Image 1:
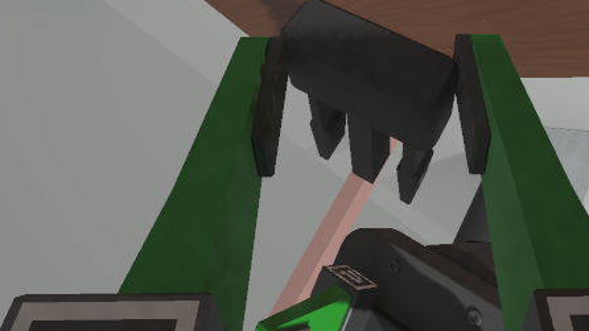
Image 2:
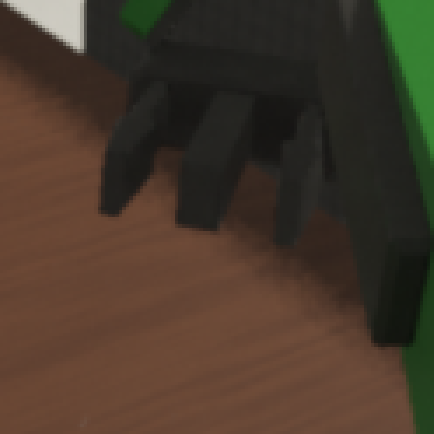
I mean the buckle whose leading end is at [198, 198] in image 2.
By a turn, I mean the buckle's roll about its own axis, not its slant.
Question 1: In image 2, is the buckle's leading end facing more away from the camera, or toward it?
Toward

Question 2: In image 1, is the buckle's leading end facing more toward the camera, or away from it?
Away

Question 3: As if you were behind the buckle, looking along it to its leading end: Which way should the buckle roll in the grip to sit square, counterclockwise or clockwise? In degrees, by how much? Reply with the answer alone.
Counterclockwise, 30 degrees
